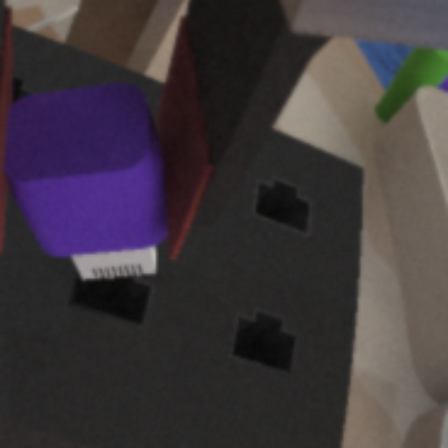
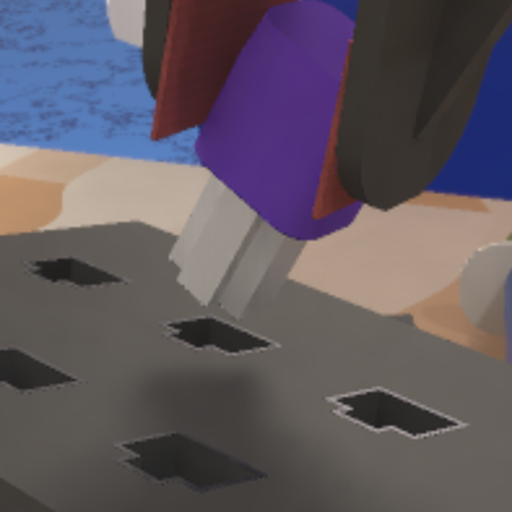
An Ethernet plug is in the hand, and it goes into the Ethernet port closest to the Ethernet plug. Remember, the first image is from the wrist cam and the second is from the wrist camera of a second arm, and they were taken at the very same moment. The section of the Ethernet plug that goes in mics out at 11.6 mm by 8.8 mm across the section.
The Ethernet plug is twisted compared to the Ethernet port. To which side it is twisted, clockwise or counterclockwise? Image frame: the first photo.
Counterclockwise
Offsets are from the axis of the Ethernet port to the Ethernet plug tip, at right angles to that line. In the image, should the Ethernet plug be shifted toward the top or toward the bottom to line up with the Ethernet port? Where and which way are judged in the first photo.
Toward the bottom
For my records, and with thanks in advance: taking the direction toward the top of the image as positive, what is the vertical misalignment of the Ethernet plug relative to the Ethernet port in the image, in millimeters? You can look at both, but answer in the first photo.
+3.7 mm
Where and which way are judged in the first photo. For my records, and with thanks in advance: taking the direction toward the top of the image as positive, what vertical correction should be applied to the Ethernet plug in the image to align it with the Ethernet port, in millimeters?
-3.7 mm
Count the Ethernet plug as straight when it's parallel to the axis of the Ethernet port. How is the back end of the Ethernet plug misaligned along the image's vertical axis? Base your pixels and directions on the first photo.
Tilted up
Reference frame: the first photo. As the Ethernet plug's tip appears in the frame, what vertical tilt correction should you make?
Tip tilted up
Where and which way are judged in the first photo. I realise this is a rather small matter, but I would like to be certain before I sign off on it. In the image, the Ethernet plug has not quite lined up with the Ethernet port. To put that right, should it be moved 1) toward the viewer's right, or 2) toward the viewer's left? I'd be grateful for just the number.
1
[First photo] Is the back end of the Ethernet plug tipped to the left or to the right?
left
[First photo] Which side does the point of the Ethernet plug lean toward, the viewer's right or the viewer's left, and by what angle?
The viewer's right, 27°
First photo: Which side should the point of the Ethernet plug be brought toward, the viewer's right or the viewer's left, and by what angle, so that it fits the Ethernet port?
The viewer's left, 27°
